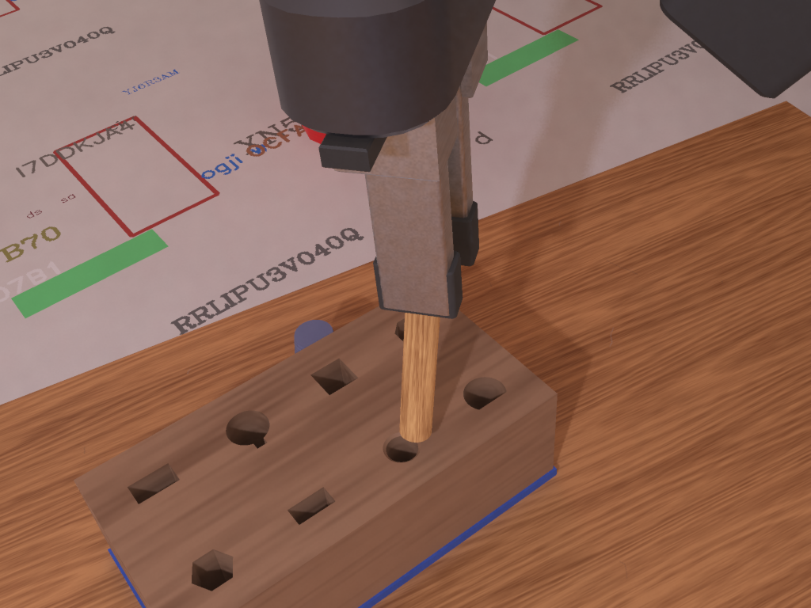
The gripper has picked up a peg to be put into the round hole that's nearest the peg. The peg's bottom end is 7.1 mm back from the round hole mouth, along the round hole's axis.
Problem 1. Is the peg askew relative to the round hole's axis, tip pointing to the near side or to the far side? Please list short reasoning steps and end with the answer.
If it were straight, the peg would be seen about 38° from end-on
It's seen about 46° from end-on
Its upper end leans 46 - 38 = 8° to the far side, so its tip points to the near side
Final answer: near side
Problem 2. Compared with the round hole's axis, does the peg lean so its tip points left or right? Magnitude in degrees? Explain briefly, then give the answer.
Tip at [415, 432]
50 mm back along its center line: [422, 318]
If it were straight, that would be at [404, 333]
The difference has a component of 19.4 px right
At about 3.19 px/mm, that's 19.4 / 3.19 = 6.1 mm
Its upper end leans asin(6.1 / 50) = 7° that way, so its tip points left
Final answer: 7 degrees left
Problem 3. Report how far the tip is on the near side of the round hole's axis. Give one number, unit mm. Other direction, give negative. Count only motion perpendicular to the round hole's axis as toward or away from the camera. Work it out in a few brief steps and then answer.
Tip at [415, 432], round hole at [401, 447]
Gap along the axis ≈ 7.1 mm
Pushed straight in, it lands at [416, 444]
Its miss has a component of 0.7 px to the far side
Scale that way ≈ 2.29 px/mm
Offset = 0.7 / 2.29 = 0.3 mm
Final answer: -0.3
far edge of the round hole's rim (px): [400, 434]
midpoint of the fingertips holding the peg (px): [430, 277]
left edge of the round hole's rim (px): [385, 449]
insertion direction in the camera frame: [0.07, 0.71, 0.70]
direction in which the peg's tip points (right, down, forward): [-0.04, 0.80, 0.60]
